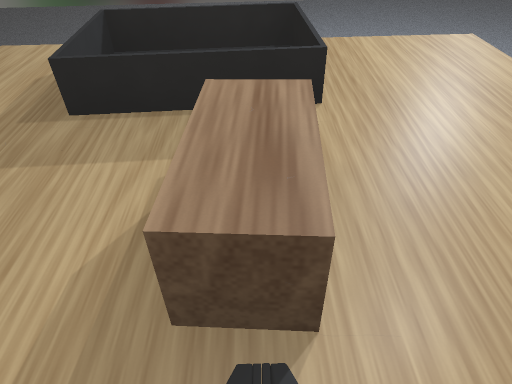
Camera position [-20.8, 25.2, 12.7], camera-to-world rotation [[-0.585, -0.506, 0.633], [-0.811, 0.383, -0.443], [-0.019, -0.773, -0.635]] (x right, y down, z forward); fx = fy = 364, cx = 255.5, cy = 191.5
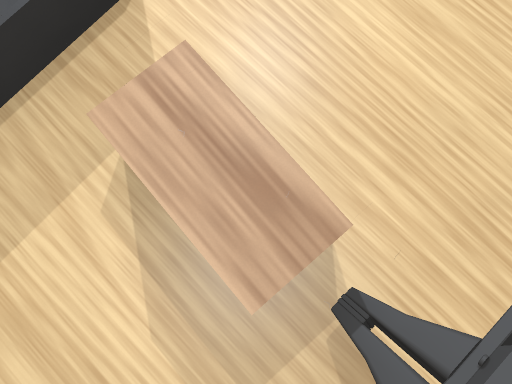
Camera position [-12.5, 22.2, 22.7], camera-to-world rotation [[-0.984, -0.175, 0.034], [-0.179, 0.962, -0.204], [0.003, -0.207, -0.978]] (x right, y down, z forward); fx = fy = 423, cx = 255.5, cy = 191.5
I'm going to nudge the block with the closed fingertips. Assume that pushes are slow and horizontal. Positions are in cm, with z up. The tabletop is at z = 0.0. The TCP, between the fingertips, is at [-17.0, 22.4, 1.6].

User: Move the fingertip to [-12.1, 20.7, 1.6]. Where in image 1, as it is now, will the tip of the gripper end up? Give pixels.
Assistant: [223, 255]

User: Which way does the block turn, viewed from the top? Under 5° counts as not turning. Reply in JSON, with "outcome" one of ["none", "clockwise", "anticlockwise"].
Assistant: {"outcome": "clockwise"}

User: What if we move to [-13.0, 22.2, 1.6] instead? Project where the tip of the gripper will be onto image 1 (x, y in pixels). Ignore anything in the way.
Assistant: [201, 289]

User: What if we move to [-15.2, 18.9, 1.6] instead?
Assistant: [310, 285]
